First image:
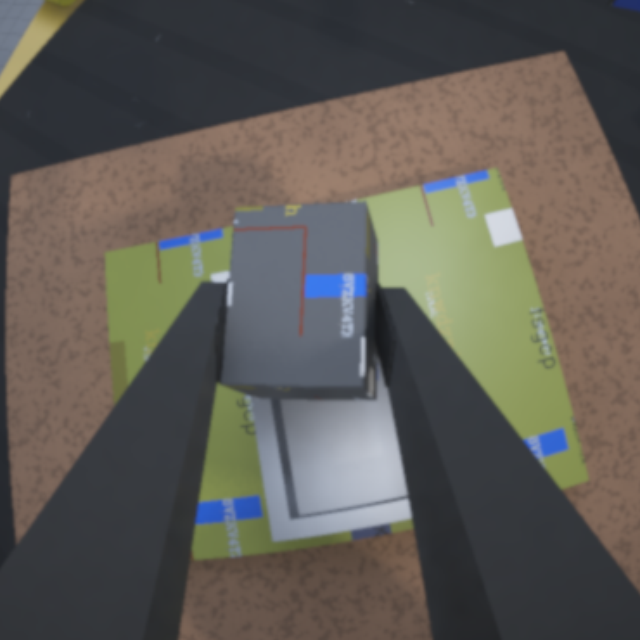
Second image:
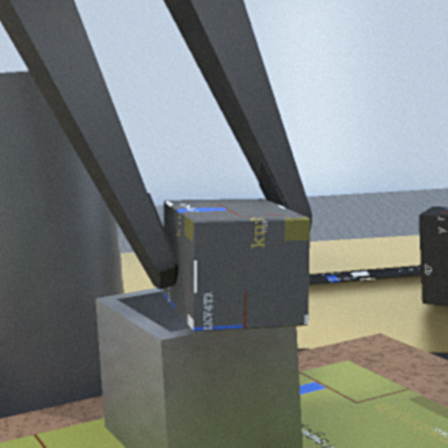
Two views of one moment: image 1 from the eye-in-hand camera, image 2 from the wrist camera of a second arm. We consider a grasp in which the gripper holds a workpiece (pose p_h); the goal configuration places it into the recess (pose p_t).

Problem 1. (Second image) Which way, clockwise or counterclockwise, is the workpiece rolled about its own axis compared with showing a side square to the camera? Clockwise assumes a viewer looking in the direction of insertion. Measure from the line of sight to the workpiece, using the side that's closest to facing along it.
counterclockwise

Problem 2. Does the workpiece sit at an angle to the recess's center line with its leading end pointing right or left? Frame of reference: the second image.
left

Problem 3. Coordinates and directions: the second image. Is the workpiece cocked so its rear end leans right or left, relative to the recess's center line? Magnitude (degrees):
right, 4 degrees

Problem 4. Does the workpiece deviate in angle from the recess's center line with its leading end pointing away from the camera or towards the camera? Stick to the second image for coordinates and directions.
towards

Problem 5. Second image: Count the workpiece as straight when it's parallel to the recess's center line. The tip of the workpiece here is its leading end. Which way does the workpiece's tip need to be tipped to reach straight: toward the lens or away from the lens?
Away from the lens, by 2°.

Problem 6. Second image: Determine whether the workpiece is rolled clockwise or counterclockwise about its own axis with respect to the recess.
clockwise

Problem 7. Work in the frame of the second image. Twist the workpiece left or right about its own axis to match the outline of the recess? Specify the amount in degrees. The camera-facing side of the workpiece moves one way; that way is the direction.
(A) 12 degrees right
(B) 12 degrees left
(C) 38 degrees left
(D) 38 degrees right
A

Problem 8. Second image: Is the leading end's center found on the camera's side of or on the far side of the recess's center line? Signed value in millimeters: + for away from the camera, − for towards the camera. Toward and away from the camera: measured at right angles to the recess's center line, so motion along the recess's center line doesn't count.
-20.1

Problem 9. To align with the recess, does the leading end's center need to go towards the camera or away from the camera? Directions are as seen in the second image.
away

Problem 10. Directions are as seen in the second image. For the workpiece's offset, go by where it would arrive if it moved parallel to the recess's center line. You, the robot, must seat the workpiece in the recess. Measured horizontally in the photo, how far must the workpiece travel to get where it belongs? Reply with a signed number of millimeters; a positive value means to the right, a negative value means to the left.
-9.2 mm

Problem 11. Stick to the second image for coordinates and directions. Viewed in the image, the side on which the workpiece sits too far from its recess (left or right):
Right
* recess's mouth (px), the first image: (339, 427)
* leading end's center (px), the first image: (319, 320)
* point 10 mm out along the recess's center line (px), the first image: (335, 424)
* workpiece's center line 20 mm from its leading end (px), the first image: (297, 295)
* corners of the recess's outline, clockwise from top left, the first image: (264, 359), (385, 335), (418, 496), (289, 519)
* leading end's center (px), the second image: (231, 309)
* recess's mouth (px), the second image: (190, 305)
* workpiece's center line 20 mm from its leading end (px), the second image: (232, 219)
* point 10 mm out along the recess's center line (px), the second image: (188, 264)
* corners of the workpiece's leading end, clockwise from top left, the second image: (162, 295), (262, 291), (308, 326), (193, 332)
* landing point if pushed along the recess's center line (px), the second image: (232, 327)
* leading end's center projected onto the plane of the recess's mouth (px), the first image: (321, 324)

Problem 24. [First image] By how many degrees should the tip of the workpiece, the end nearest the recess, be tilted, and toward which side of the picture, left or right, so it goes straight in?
5° to the left

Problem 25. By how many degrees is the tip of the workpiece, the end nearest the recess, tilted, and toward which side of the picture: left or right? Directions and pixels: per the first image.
5° to the right
